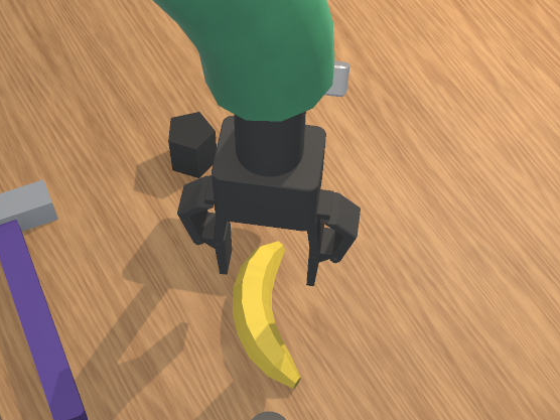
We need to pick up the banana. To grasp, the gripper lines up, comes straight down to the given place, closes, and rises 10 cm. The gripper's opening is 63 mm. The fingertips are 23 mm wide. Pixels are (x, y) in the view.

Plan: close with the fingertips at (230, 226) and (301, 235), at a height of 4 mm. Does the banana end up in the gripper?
No.
